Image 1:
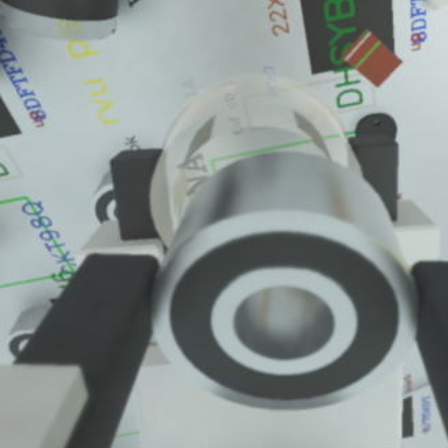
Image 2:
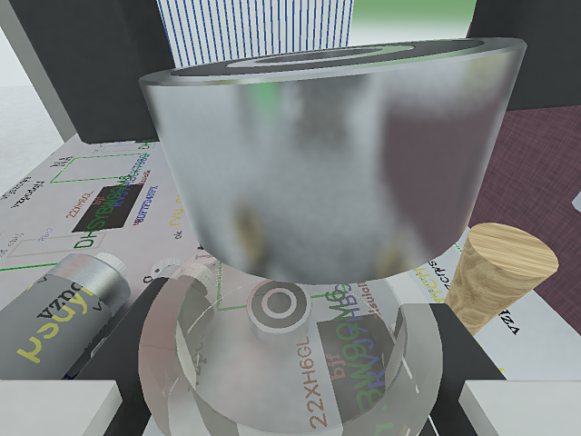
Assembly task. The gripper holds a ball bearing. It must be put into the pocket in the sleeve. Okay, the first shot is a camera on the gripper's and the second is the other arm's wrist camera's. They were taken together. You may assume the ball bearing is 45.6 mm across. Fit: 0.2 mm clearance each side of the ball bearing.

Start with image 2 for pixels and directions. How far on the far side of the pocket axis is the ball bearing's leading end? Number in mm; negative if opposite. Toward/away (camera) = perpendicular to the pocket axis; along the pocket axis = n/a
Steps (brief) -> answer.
Image 2: leading end at (320,187), pocket at (290,302)
Image 1: leading end at (285,246), pocket at (259,205)
Let g be the gap along the axis, d the offset away from image 2's camera, and s the offset to the right in image 2
s ≈ 5.1 mm
In image 2 it looks 19.4 mm out along the axis: 0.65 g + 0.76 d - 0.05 s = 19.4
In image 1 it looks 9.1 mm out along the axis: 0.53 g - 0.85 d + 0.03 s = 9.1
Solving: g = 24.6 mm, d = 4.8 mm
So: 4.8
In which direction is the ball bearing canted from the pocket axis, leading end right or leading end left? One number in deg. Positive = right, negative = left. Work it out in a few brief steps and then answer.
Leading end at (320,187)
20 mm back along its center line: (316,57)
If it were straight, that would be at (329,57)
The difference has a component of 12.9 px left
At about 7.29 px/mm, that's 12.9 / 7.29 = 1.8 mm
Its back end leans asin(1.8 / 20) = 5° that way, so its leading end points right
So: 5
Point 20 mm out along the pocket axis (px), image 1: (261,252)
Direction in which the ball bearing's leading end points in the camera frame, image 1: [0.02, -0.40, 0.92]
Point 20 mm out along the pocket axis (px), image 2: (290,223)
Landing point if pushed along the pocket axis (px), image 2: (314,285)
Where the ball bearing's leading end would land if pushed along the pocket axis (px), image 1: (278,189)
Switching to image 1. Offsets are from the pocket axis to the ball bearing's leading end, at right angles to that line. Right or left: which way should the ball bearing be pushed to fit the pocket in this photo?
It should be pushed to the left.
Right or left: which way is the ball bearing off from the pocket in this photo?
It's off to the right.
